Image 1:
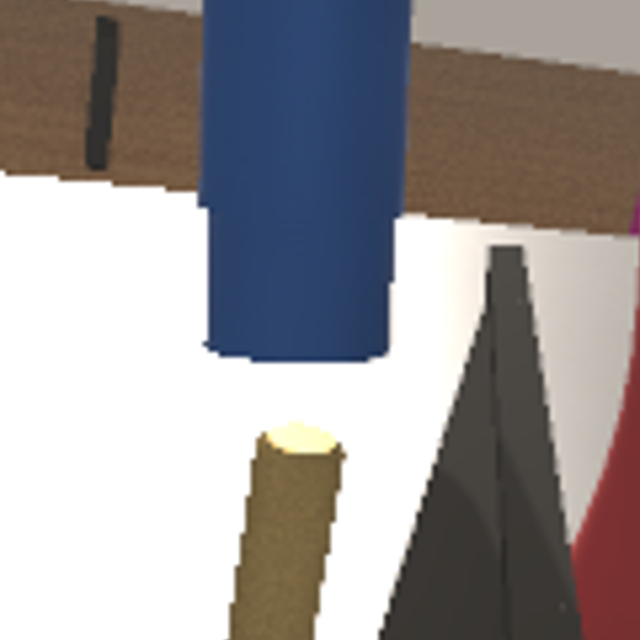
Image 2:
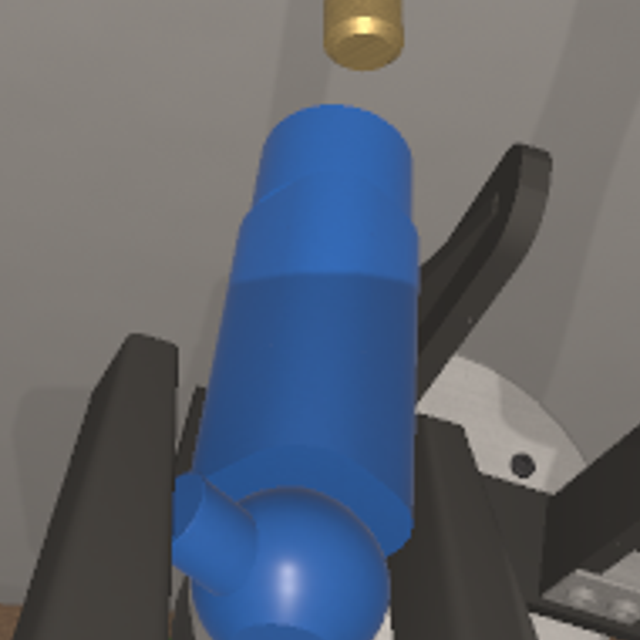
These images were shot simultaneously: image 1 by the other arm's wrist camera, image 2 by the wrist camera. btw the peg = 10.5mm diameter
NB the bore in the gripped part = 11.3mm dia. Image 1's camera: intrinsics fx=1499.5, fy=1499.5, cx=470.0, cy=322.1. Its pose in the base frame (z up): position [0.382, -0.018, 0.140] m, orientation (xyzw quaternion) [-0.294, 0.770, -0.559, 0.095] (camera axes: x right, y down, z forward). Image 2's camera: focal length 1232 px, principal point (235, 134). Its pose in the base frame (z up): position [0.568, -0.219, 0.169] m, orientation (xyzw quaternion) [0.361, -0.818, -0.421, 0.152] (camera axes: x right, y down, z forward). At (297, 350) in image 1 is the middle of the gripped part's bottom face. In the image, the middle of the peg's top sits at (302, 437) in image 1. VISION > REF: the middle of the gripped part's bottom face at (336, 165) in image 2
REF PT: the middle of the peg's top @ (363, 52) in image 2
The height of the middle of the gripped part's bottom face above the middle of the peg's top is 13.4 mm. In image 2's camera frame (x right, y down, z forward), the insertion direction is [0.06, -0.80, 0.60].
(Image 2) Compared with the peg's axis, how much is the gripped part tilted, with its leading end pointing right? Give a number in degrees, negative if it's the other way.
3
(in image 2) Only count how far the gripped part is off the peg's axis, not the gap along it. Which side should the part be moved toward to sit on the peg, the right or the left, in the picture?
right
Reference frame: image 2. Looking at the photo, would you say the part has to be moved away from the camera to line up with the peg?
No
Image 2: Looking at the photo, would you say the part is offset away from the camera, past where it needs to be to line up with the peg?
Yes
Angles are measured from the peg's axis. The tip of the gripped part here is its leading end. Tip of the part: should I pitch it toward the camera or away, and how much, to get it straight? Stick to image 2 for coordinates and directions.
Toward, 16°
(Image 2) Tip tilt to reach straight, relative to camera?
16° toward the camera.
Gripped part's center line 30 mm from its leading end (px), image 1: (306, 62)
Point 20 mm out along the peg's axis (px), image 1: (328, 273)
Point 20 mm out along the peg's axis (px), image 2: (364, 178)
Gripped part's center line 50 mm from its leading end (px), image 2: (300, 487)
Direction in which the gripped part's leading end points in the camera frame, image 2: [0.13, -0.60, 0.79]
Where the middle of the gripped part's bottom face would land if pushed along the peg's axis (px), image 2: (337, 83)
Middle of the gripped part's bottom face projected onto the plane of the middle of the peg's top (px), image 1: (280, 463)
